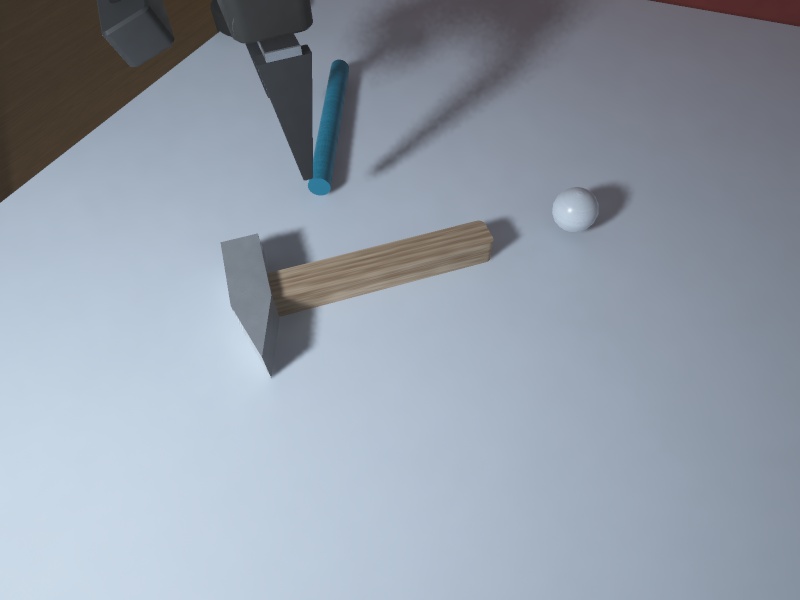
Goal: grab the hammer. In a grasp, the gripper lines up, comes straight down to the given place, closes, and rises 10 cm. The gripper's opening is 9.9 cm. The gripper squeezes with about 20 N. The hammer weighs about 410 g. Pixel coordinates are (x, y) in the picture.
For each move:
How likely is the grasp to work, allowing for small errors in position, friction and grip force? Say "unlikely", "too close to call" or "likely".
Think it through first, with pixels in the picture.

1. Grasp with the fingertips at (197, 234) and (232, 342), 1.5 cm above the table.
Way in: clear.
Between the pads: nothing. They close 0.3 cm to the side of it.
Answer: unlikely
